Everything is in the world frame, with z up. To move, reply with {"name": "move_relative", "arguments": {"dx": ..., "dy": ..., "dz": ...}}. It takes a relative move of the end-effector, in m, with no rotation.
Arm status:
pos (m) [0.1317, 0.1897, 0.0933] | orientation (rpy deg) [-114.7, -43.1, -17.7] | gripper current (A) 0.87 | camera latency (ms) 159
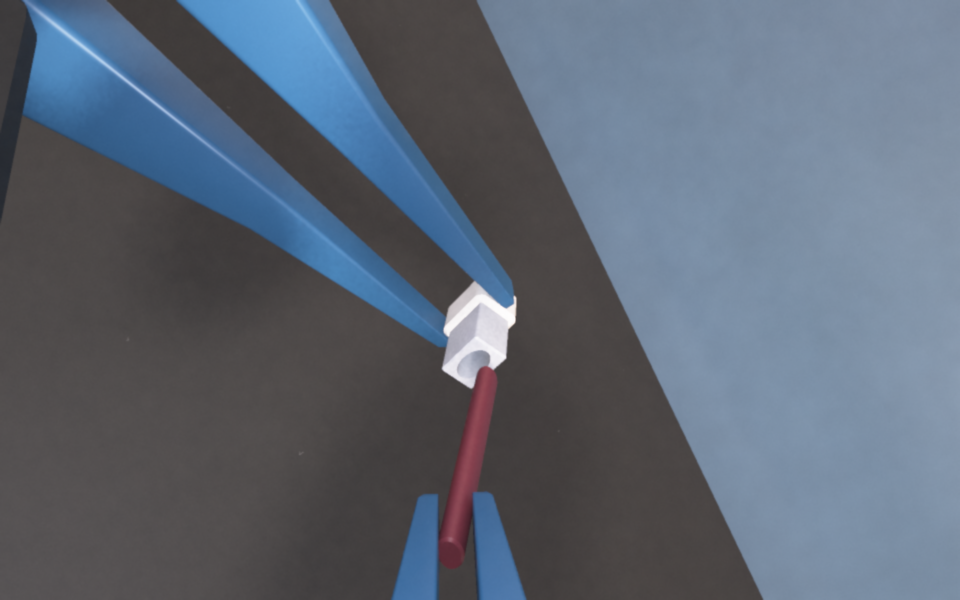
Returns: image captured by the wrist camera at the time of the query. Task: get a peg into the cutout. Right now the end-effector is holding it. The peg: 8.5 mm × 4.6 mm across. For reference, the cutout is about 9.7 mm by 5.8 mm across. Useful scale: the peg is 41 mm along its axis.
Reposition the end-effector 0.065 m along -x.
{"name": "move_relative", "arguments": {"dx": -0.0650, "dy": 0.0000, "dz": 0.0000}}
